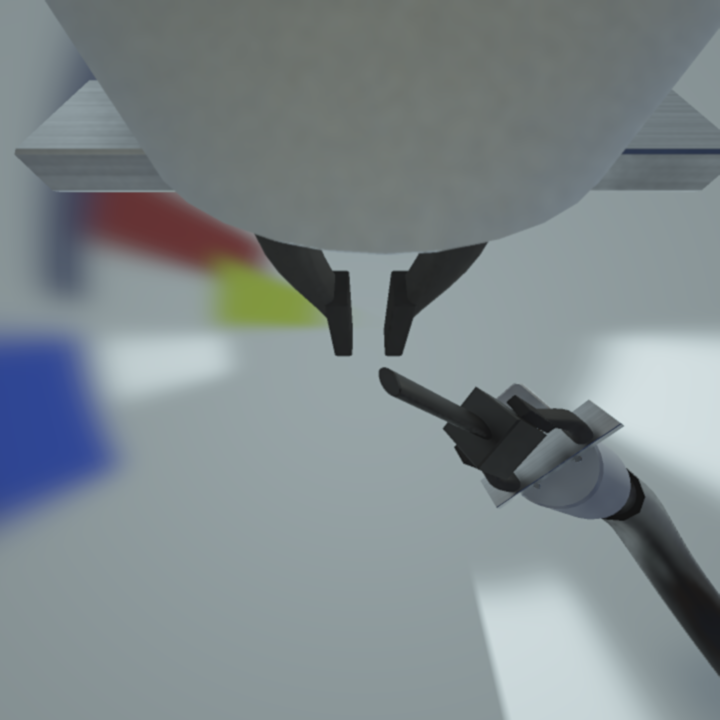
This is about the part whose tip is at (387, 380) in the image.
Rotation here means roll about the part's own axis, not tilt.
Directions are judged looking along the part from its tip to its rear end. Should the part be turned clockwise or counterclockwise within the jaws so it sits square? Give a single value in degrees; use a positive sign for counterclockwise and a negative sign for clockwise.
-11
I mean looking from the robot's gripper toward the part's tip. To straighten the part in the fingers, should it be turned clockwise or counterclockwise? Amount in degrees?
11° counterclockwise
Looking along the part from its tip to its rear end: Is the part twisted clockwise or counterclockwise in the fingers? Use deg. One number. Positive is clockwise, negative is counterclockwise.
-11
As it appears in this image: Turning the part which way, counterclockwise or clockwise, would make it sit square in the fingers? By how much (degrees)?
11° clockwise
